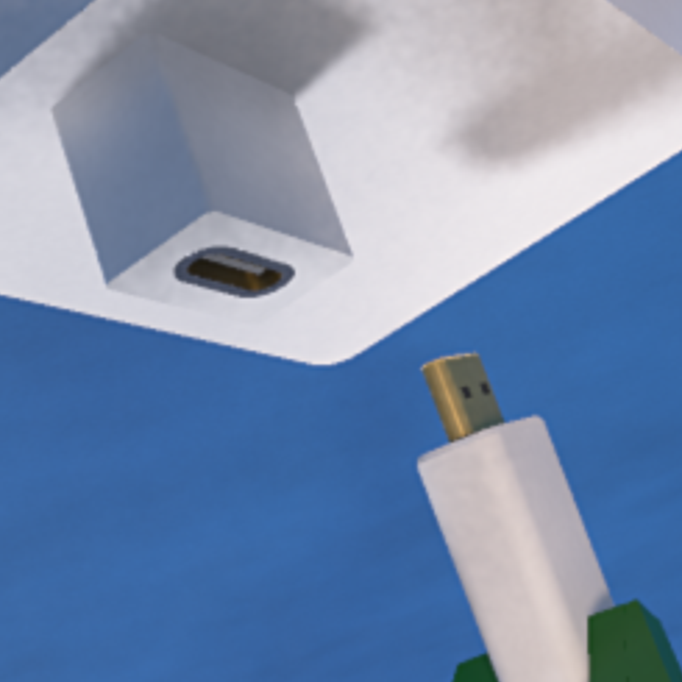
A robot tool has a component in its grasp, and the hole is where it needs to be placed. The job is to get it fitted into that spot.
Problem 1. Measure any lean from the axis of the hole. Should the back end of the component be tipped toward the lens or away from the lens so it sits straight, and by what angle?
Toward the lens, 15°
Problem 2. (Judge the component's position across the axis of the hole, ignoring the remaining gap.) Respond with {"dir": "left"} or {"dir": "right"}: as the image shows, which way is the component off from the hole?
{"dir": "right"}
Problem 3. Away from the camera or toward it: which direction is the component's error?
Away from the camera.
